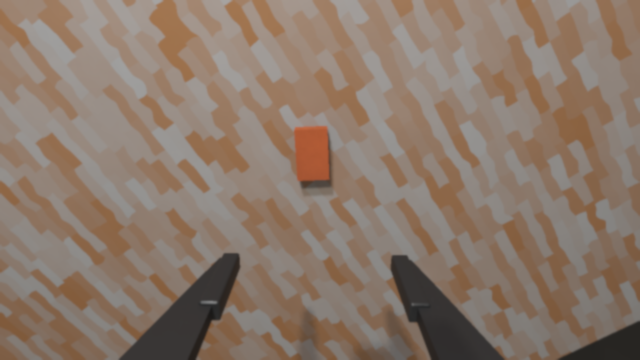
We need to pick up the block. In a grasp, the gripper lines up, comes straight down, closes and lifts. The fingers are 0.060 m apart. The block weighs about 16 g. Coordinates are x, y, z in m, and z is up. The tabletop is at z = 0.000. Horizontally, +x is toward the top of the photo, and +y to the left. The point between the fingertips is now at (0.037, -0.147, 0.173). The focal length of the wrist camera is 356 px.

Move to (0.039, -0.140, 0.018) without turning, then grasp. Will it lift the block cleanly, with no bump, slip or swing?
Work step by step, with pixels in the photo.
Open fingertips: (272, 158) and (345, 159)
Their height above the table: 0.018 m
Way in: clear.
Between the pads: nothing. They close 0.002 m short of it.
Answer: No.

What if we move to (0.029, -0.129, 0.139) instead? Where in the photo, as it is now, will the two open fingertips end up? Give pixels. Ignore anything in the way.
(220, 239) and (341, 240)

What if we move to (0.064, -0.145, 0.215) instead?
(191, 253) and (420, 255)
